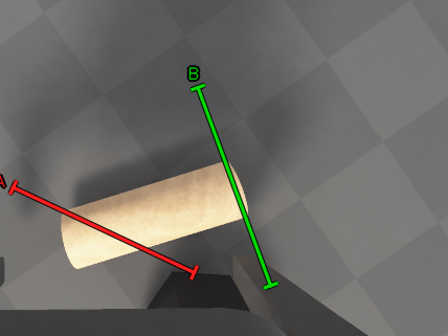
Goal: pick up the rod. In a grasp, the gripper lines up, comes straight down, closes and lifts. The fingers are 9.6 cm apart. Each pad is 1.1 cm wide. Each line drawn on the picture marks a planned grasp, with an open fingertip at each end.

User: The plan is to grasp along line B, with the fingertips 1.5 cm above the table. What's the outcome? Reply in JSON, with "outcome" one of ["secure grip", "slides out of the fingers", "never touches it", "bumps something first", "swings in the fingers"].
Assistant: {"outcome": "secure grip"}
